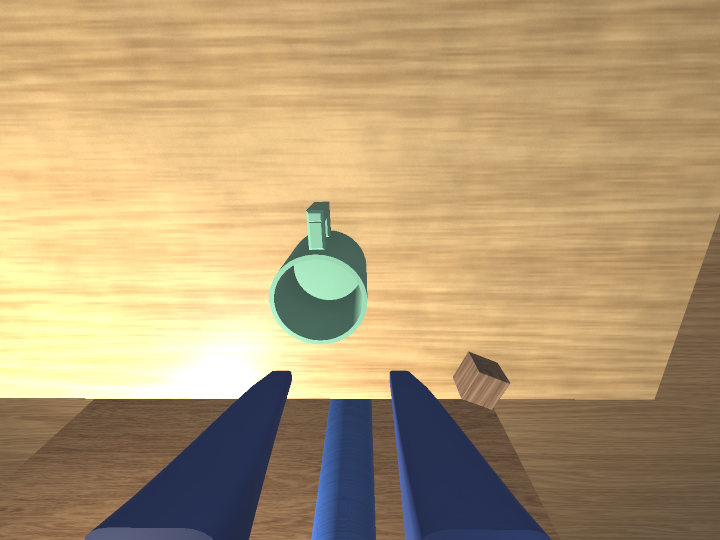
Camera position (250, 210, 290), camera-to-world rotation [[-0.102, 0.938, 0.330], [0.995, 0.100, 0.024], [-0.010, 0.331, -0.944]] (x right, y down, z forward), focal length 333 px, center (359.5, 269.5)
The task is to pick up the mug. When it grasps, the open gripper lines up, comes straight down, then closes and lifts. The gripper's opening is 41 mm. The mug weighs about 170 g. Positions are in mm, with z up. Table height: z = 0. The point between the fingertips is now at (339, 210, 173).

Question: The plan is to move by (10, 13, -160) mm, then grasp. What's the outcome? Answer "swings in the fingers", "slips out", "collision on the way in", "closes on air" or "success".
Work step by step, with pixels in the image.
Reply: Open fingertips: (343, 272) and (389, 272)
Their height above the table: 13 mm
Way in: clear.
The fingers overlap it by 62 mm from their tips.
Width at the pads: 4 mm
Once gripped, the pads press on it about 10° from head-on.
Weight: about 170 g
Center of mass: (324, 272), 34 mm horizontally from the middle of where it's gripped
The pads can hold that.
Answer: success

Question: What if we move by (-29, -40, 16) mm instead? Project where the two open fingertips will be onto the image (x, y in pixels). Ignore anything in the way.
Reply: (169, 325) and (289, 325)

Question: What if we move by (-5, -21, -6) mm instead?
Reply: (245, 352) and (340, 352)

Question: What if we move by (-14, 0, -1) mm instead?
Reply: (292, 347) and (392, 347)

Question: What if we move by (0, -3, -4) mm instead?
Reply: (285, 370) and (380, 370)
